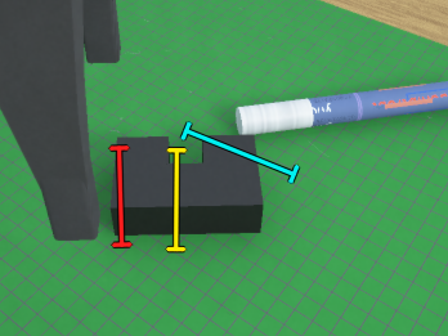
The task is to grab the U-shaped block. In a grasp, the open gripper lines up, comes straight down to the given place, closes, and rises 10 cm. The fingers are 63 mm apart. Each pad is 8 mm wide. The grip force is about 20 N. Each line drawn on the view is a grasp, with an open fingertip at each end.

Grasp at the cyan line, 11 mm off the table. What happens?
It slips out as the fingers close.
